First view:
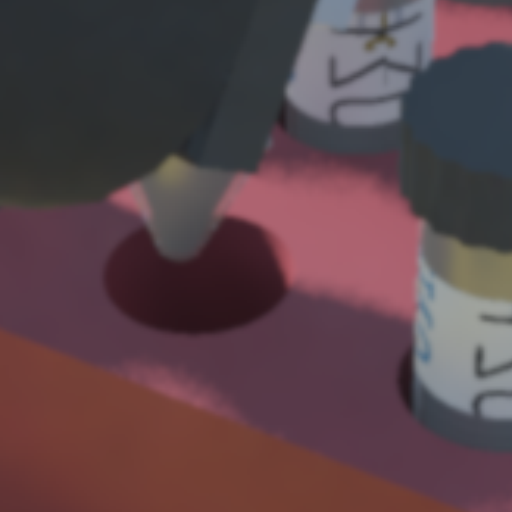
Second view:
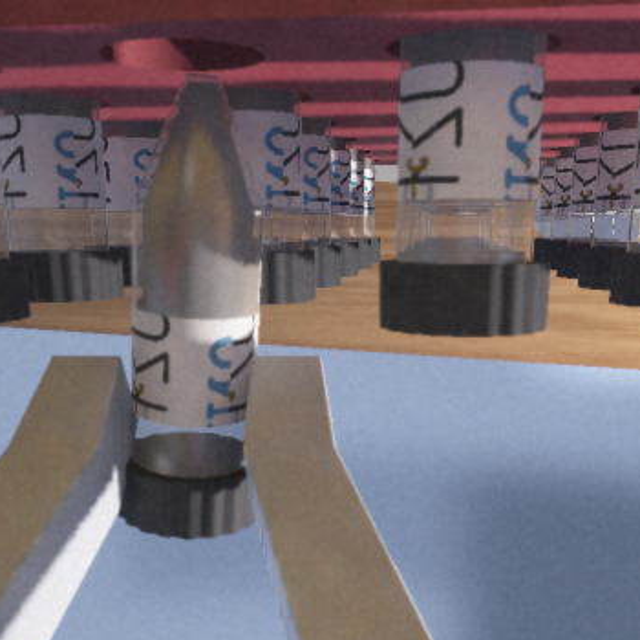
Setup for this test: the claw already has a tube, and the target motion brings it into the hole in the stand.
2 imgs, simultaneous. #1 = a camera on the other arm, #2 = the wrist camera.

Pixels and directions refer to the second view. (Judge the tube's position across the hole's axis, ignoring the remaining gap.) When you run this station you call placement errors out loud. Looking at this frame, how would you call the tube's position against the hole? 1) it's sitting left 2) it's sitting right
2
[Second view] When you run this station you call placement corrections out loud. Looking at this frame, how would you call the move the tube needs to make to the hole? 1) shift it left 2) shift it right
1
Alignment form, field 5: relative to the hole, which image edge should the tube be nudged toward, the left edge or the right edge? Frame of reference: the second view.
Left edge
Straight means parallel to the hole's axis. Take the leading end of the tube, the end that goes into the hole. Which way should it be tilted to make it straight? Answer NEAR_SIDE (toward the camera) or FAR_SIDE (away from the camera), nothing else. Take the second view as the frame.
FAR_SIDE
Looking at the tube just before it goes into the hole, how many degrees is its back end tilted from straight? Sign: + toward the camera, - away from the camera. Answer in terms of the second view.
-5°
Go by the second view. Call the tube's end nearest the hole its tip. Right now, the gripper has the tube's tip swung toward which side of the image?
Right
